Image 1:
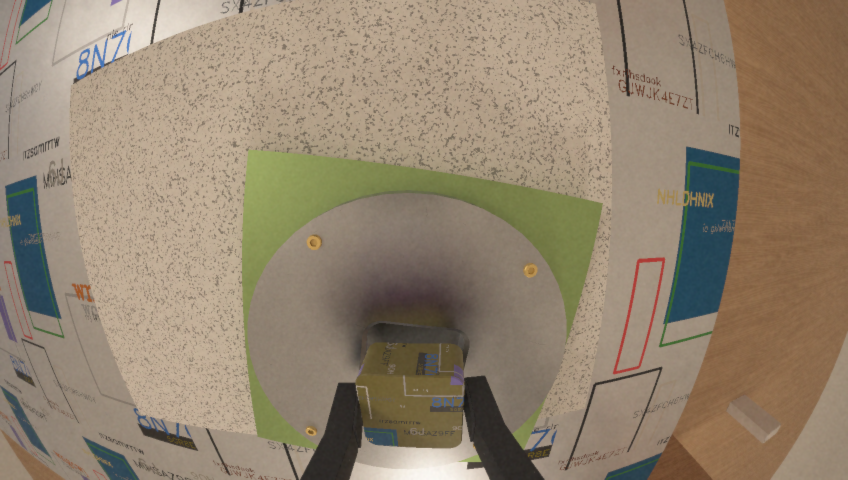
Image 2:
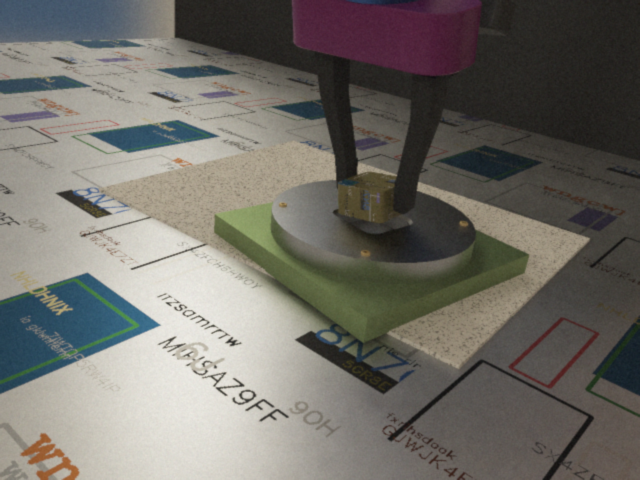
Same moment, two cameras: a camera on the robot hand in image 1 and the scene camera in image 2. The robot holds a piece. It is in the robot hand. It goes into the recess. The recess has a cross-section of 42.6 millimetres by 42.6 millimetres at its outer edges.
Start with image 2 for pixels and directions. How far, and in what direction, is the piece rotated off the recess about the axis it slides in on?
10.3 degrees counterclockwise
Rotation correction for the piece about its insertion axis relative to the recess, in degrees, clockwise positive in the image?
+10.3
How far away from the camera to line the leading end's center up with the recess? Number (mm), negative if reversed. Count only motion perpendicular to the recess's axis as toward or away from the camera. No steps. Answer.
+2.4
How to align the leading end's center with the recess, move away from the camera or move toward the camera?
Away
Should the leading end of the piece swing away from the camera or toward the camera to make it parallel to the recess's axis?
Away
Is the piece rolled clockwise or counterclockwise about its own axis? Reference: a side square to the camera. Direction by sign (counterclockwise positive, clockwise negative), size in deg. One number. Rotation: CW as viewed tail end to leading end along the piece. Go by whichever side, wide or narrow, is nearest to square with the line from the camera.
-35.1
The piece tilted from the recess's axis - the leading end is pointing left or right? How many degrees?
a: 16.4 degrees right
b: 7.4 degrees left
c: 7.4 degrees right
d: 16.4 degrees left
c
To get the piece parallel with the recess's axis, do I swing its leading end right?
No
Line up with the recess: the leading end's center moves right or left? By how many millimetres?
0.3 mm left
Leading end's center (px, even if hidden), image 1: [416, 380]
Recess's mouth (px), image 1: [412, 370]
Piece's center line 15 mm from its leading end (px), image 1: [412, 403]
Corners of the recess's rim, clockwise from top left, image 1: [368, 323], [468, 333], [449, 408], [361, 400]
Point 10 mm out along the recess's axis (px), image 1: [412, 383]
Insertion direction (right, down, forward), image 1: [-0.06, -0.22, 0.97]
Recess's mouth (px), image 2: [372, 217]
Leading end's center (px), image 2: [373, 211]
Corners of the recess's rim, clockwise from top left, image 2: [331, 211], [373, 202], [413, 222], [372, 233]
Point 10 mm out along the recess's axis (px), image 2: [374, 204]
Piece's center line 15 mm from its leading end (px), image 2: [374, 191]
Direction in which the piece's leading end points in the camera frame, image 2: [0.02, 0.93, 0.36]
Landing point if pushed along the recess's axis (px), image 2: [372, 218]
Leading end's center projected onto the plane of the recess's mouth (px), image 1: [415, 373]
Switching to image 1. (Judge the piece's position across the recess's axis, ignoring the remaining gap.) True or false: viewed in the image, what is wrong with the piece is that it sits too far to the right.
True
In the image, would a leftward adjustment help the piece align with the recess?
Yes
